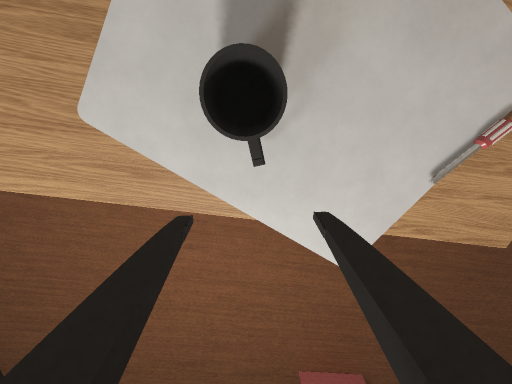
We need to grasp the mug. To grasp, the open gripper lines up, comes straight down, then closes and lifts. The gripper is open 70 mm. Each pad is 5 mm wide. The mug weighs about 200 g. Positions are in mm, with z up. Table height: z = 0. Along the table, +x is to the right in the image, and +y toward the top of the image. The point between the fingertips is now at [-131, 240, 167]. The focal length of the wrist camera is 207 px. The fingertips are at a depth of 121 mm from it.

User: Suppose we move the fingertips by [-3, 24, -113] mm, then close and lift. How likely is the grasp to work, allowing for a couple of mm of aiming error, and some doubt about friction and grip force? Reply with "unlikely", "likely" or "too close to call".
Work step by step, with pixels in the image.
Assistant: Open fingertips: [215, 144] and [282, 142]
Their height above the table: 54 mm
Way in: clear.
The fingers overlap it by 25 mm from their tips.
Width at the pads: 12 mm
Once gripped, the pads press on it about 5° from head-on.
Weight: about 200 g
Center of mass: [246, 104], 38 mm horizontally from the middle of where it's gripped
The pads can hold that.
Answer: likely

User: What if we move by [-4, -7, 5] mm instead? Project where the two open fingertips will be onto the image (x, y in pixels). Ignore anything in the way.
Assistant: [186, 233] and [307, 229]

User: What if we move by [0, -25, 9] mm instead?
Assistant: [194, 263] and [313, 259]
